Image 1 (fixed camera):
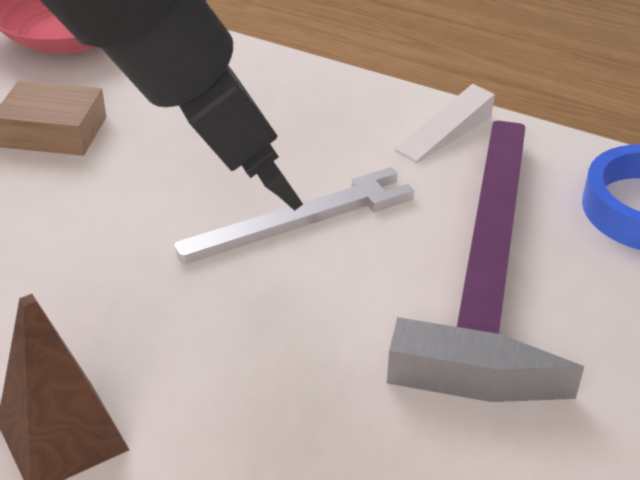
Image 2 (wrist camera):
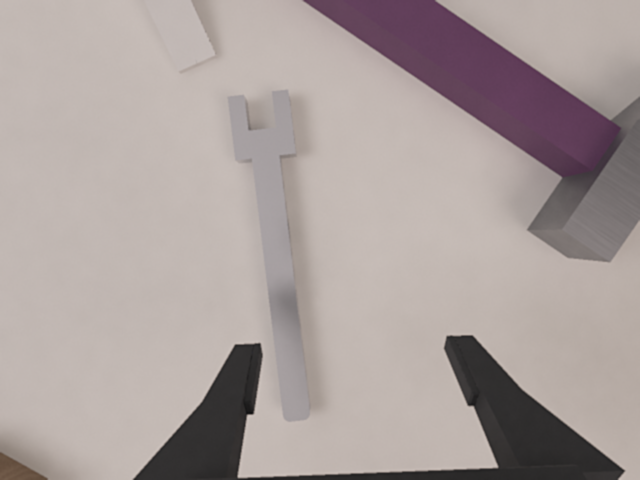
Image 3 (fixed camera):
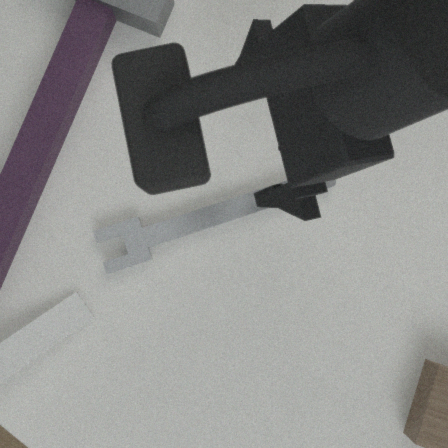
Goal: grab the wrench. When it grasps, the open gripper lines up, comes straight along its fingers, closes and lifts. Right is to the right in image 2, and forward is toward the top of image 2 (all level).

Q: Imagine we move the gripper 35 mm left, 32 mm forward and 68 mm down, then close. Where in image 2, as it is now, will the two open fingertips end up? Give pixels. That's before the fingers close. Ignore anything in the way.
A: (218, 246) and (334, 242)

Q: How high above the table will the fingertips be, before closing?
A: 6 mm

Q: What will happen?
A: It's held firmly, and lifts cleanly.
